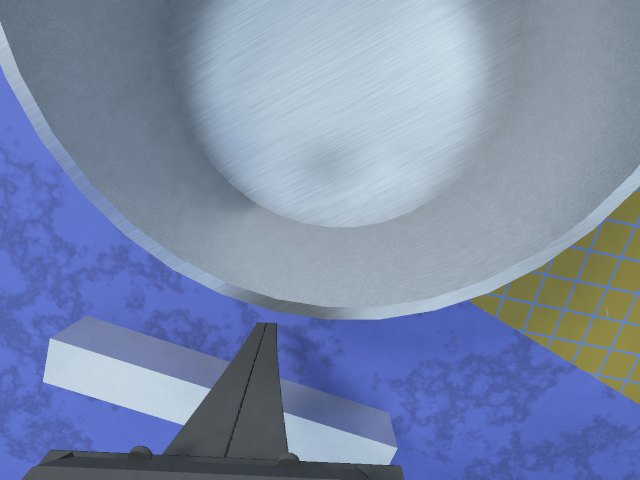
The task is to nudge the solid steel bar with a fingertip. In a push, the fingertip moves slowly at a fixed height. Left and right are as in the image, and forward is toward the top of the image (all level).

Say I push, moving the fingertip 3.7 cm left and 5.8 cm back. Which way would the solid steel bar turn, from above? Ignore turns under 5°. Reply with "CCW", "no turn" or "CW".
CCW

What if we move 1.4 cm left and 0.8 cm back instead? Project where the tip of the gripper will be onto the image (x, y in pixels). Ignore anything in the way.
(235, 342)

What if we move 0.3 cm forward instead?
(267, 321)

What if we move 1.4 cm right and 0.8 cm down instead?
(301, 319)

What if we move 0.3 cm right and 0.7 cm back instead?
(274, 340)

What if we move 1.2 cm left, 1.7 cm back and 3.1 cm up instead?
(217, 415)

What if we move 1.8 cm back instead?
(269, 363)

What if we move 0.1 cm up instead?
(267, 328)

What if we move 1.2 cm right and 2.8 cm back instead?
(296, 382)
